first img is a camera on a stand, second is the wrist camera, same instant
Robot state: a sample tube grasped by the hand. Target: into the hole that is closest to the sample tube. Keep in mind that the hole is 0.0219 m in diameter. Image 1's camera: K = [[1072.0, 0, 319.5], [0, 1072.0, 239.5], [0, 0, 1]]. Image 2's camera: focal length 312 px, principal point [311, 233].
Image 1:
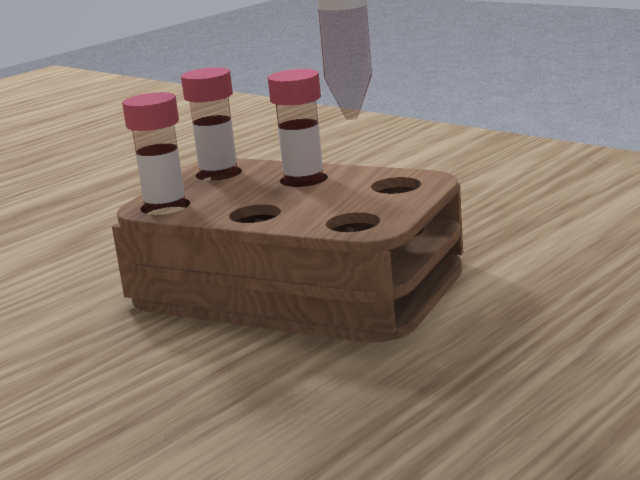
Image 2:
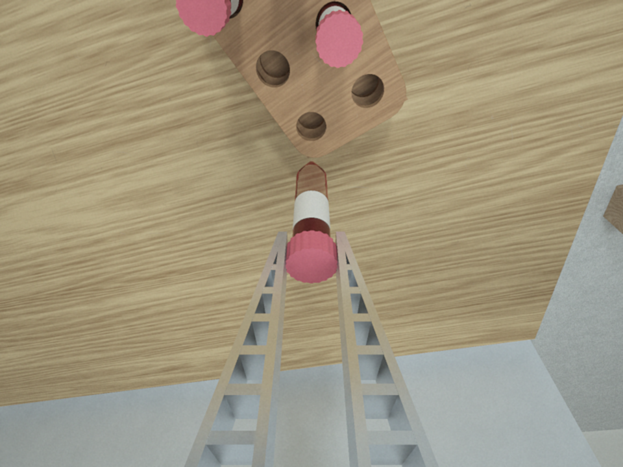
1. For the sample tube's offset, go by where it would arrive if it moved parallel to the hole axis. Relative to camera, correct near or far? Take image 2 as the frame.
Near
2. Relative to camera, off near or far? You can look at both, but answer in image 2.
Far
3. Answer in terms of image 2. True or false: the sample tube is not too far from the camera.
False
